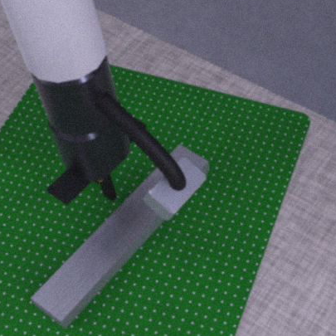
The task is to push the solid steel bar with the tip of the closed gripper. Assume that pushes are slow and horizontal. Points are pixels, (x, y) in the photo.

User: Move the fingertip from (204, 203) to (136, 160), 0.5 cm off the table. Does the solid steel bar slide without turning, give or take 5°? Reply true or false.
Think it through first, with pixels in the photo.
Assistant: In the photo, it goes mostly left.
The center of mass is at (126, 229).
The push's line passes above the center of mass.
Pushing left, above the center of mass, turns it counterclockwise.
Answer: false
